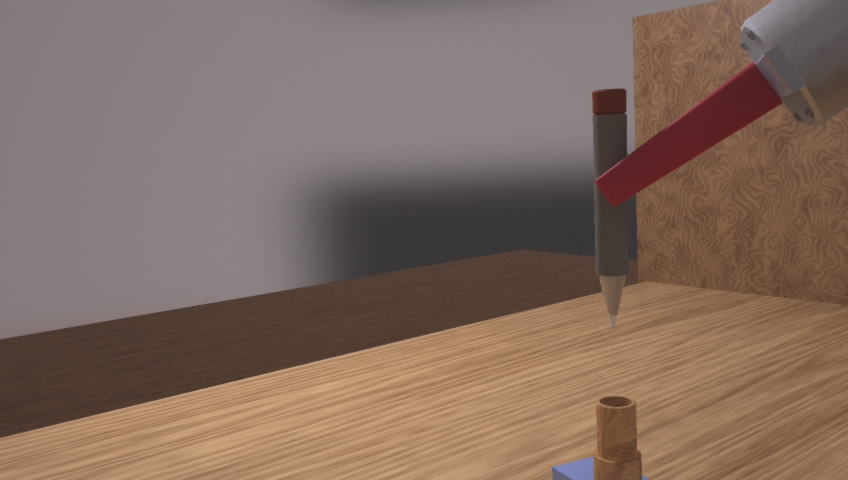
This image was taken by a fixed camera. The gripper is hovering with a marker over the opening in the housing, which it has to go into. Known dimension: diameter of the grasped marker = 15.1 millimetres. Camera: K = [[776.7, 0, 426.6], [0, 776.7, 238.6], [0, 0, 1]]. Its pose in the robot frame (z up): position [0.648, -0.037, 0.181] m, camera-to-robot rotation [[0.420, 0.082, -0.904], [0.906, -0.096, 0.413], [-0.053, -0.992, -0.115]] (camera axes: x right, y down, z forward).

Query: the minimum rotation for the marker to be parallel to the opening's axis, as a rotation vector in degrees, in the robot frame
[-1, -2, 0]
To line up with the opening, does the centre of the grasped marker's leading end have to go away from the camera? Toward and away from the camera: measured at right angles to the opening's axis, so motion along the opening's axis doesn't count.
Yes
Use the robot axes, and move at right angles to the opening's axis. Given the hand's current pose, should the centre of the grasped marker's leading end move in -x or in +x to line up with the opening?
-x
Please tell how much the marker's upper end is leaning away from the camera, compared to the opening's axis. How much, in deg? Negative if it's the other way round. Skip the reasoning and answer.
-3
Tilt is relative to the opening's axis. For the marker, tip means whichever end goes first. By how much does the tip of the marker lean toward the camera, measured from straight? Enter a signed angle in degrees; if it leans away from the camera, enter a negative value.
-3°
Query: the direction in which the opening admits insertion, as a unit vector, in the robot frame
[0.00, 0.00, -1.00]
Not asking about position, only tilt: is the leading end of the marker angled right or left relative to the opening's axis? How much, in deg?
0°
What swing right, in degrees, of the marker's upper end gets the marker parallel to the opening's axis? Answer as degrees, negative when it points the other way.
0
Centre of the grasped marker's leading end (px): [613, 327]
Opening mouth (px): [615, 401]
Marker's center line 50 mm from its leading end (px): [611, 223]
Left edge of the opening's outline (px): [599, 401]
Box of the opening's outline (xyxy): [599, 396, 632, 406]
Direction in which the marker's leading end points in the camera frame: [0.05, 0.99, 0.16]
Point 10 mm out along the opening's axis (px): [615, 381]
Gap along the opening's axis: 37.9 mm
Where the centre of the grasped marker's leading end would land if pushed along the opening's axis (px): [615, 405]
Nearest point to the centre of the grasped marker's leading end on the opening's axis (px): [613, 325]
